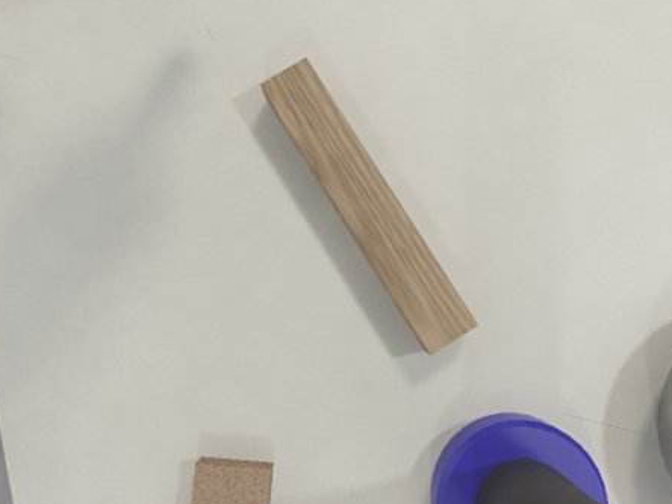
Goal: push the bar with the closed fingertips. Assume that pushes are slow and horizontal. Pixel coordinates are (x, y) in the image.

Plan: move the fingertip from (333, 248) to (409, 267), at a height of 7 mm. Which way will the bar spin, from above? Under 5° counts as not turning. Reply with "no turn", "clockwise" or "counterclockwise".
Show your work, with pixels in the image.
In the image, it goes mostly right.
The center of mass is at (366, 206).
The push's line passes below the center of mass.
Pushing right, below the center of mass, turns it counterclockwise.
Answer: counterclockwise
